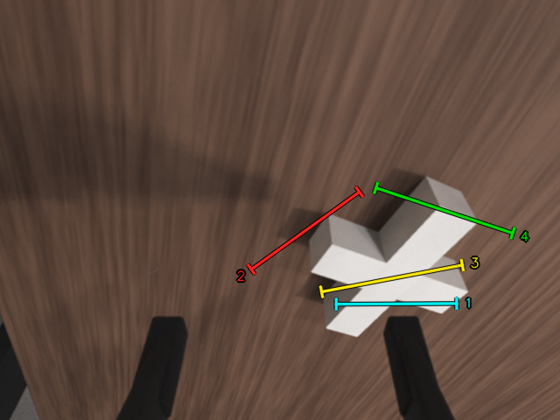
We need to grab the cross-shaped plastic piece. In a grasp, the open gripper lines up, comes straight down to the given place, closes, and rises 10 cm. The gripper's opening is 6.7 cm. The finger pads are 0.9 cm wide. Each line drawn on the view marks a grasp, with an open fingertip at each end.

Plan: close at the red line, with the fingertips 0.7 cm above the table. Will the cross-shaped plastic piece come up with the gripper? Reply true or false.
false
